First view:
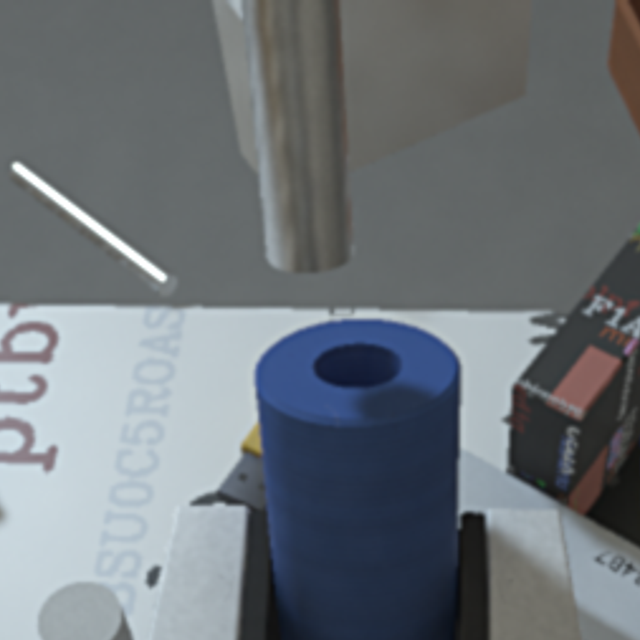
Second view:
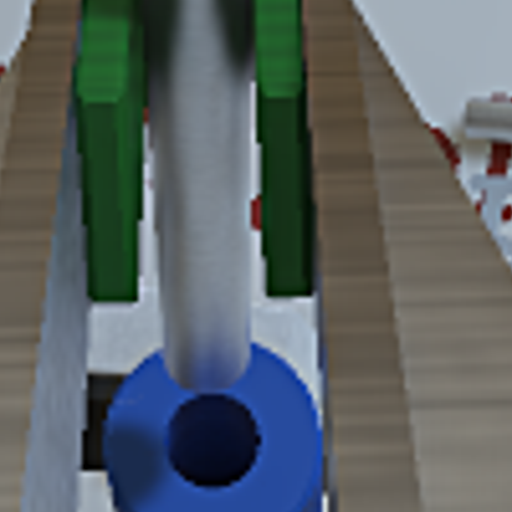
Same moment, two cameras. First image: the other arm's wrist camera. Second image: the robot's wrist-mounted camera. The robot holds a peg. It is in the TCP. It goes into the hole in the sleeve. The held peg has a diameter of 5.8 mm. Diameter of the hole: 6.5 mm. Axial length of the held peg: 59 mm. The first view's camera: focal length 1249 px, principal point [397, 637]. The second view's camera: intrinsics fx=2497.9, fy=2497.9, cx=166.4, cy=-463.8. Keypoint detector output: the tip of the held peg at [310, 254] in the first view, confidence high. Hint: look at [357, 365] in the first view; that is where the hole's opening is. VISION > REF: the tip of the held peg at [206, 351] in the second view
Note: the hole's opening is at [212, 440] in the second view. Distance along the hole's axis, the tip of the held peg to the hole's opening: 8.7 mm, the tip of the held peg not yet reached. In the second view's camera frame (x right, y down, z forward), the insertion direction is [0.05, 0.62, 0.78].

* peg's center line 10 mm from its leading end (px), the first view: [298, 99]
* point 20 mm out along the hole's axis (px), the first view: [346, 75]
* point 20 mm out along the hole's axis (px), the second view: [200, 330]
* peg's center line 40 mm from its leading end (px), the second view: [198, 68]
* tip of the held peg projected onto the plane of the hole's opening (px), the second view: [211, 397]
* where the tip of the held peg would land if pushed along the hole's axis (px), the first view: [317, 370]

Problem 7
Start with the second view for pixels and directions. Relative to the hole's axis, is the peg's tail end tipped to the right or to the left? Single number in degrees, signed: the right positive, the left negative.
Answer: 1.7

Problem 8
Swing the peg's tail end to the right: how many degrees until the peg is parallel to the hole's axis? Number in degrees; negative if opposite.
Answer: -1.7

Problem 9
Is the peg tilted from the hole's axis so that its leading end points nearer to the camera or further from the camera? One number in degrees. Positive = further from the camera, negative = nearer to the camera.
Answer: -0.5

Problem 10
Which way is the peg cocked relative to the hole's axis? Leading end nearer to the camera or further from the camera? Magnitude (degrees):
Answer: nearer, 0.5°

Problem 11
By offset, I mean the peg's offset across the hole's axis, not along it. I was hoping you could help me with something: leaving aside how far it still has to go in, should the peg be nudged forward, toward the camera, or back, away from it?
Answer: forward

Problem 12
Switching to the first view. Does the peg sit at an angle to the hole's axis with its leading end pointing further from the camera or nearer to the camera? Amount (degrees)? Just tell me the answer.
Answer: nearer, 1.6°
